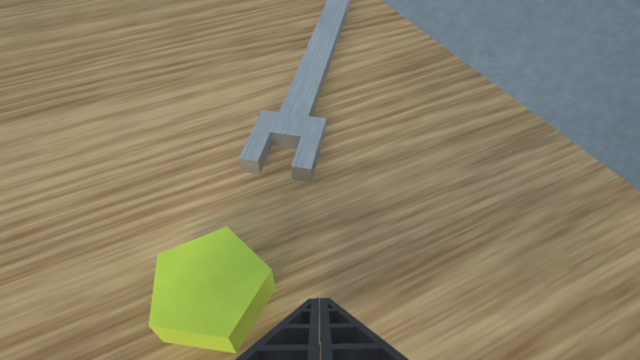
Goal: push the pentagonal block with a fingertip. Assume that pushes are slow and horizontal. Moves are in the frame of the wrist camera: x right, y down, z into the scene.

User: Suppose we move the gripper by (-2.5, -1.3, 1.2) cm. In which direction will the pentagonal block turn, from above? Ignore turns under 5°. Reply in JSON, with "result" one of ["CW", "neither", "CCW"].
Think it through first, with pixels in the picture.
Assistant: The push goes from (319, 312) to (261, 273).
In the picture, it goes mostly left.
The center of mass is at (212, 289).
The push's line passes above the center of mass.
Pushing left, above the center of mass, turns it counterclockwise.
Answer: {"result": "CCW"}

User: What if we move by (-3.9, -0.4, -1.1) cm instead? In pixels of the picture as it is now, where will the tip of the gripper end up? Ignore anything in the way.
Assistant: (216, 311)
